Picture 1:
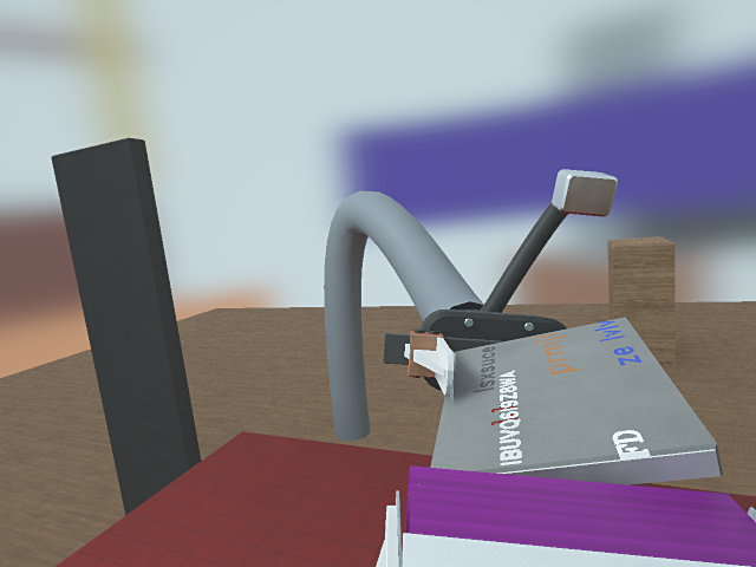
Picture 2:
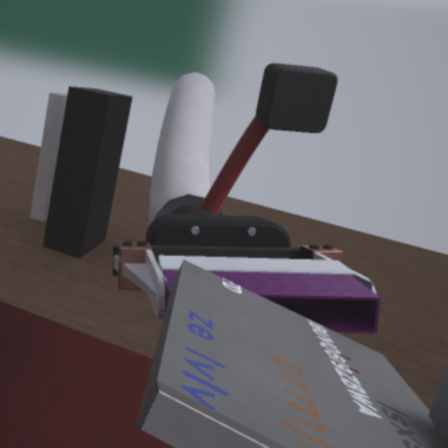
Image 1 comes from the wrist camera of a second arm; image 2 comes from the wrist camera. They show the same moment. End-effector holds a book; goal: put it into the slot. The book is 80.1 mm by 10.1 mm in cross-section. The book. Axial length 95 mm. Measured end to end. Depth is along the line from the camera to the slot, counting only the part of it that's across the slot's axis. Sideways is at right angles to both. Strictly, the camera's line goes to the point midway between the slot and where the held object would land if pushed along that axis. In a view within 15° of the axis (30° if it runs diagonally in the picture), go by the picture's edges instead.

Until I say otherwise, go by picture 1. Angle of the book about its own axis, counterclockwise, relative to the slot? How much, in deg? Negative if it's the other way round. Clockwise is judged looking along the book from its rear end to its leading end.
-22

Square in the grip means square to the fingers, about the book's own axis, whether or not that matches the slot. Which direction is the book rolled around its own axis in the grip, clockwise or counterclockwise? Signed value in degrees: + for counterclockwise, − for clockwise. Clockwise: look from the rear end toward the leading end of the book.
-22

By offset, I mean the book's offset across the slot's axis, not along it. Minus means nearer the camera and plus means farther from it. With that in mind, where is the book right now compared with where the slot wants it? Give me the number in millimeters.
-1 mm

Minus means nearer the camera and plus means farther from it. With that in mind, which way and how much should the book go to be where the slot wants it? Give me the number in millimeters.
+1 mm

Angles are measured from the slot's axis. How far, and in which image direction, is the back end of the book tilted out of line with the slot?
11° to the right
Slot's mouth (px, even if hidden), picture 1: (561, 503)
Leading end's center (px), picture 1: (563, 479)
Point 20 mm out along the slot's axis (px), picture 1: (541, 458)
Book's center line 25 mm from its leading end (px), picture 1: (553, 428)
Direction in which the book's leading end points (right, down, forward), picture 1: [-0.25, 0.29, -0.92]
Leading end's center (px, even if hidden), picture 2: (273, 315)
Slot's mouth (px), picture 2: (274, 313)
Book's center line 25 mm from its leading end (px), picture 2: (284, 344)
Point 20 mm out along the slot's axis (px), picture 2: (291, 337)
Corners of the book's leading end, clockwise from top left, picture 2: (184, 261), (378, 354), (368, 373), (175, 279)
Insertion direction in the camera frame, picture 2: [-0.02, -0.12, 0.99]
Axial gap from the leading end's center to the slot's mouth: 7 mm
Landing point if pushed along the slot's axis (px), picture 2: (268, 307)
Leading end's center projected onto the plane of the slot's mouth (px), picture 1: (572, 497)
